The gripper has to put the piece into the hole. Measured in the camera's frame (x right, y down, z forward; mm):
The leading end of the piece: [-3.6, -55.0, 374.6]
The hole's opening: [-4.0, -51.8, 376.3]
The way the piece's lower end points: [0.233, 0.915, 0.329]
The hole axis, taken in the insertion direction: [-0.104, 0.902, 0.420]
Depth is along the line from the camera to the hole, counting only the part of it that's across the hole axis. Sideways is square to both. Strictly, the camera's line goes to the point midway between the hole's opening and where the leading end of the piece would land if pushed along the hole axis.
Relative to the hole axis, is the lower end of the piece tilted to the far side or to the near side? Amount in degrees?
5 degrees to the near side
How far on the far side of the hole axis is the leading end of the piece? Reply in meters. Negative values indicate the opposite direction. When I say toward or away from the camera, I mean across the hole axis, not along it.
0.000
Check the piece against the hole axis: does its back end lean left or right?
Left
